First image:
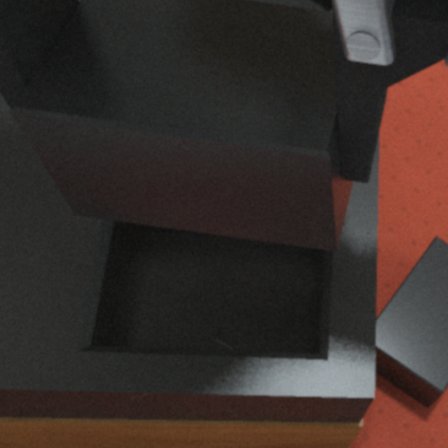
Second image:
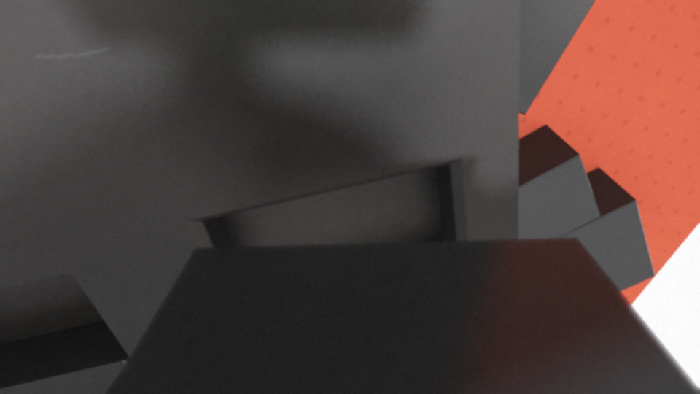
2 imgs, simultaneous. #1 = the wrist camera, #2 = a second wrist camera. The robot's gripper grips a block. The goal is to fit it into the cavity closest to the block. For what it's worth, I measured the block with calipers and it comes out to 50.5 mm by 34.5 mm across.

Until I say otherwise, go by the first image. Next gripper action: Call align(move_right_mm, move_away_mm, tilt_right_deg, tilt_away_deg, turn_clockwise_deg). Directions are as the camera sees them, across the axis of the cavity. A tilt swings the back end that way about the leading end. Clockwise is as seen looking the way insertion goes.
align(-7.6, -10.1, 4, -11, -9)
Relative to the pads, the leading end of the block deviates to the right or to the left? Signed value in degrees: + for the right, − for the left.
0
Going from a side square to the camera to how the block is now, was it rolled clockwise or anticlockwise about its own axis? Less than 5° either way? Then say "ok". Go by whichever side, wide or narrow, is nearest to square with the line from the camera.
Clockwise
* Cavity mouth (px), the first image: (216, 276)
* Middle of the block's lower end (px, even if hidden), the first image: (231, 167)
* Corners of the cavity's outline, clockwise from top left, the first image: (114, 203), (326, 219), (319, 351), (88, 342)
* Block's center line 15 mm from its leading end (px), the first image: (217, 114)
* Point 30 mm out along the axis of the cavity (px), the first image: (202, 222)
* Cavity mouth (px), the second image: (344, 263)
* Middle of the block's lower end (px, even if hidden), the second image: (384, 341)
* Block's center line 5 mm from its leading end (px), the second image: (386, 366)
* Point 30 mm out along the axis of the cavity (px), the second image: (364, 381)
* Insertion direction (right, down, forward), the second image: [-0.12, -0.54, 0.83]
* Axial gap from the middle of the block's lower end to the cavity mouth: 32.6 mm
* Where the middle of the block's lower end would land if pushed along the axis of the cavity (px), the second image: (355, 216)
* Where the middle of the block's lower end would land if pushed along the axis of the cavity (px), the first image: (241, 234)
